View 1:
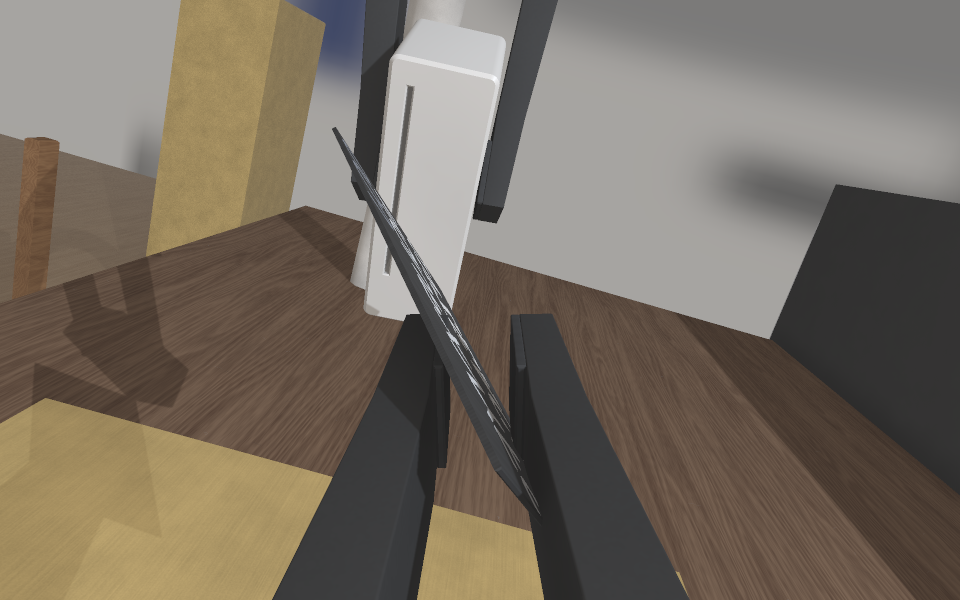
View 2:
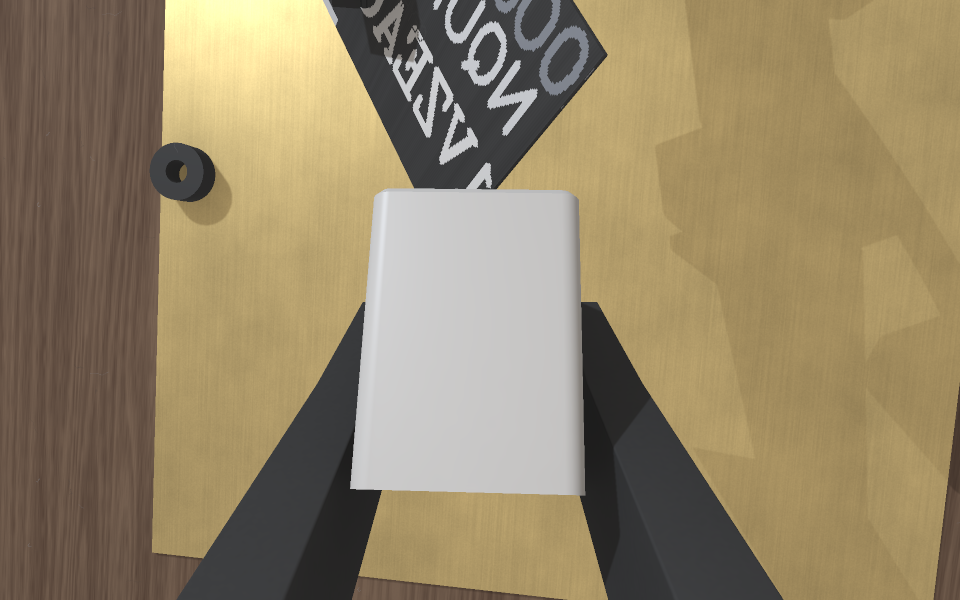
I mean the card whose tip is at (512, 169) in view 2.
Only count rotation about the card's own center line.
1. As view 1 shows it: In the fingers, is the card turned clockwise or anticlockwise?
anticlockwise
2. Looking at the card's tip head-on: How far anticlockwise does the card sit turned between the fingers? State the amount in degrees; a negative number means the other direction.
-22
